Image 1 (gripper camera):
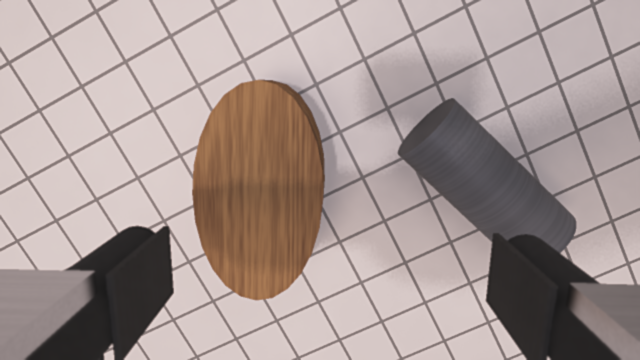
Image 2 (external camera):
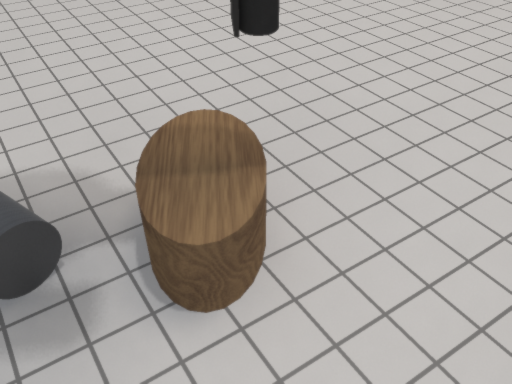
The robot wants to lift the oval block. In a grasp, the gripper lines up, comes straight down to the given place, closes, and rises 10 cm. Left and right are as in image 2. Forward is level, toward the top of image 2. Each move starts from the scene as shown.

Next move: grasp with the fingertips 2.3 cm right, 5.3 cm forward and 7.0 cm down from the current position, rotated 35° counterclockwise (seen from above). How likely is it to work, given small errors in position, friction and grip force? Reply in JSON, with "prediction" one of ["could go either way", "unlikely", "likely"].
{"prediction": "unlikely"}

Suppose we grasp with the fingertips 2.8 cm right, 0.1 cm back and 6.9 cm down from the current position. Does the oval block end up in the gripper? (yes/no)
yes

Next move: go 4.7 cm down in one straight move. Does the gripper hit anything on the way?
No.

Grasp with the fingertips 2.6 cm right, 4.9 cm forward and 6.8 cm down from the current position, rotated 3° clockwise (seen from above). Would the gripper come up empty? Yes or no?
Yes

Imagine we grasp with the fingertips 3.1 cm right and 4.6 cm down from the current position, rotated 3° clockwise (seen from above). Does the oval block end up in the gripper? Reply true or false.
false

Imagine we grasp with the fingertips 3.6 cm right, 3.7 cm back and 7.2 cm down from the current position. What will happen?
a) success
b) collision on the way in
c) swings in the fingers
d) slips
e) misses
a

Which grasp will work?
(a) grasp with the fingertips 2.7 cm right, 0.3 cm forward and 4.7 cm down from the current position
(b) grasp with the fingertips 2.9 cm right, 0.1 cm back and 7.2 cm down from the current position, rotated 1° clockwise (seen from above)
(b)

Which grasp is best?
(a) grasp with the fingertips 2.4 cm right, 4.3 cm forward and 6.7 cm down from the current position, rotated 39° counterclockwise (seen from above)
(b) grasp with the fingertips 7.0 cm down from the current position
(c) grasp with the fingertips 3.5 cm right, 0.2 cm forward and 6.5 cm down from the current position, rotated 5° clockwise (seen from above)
(c)

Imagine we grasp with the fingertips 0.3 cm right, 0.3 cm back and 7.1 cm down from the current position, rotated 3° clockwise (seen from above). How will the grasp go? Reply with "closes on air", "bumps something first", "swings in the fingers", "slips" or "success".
bumps something first

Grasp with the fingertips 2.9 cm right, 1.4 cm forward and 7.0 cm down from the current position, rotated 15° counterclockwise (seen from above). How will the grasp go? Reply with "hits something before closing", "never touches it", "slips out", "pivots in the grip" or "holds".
holds

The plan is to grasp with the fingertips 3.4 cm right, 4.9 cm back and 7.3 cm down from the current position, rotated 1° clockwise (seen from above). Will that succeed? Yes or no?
No

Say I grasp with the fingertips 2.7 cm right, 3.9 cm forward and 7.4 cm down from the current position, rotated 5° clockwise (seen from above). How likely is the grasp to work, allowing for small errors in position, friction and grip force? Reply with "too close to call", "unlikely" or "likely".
too close to call
